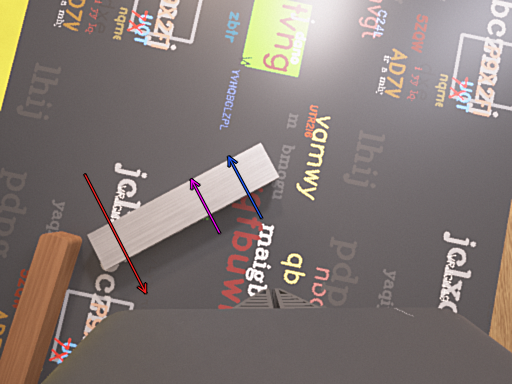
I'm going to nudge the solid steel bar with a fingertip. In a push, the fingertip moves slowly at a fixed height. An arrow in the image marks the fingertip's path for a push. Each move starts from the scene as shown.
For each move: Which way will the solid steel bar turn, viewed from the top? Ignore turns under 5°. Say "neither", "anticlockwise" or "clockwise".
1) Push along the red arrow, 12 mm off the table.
anticlockwise
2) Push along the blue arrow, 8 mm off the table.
anticlockwise
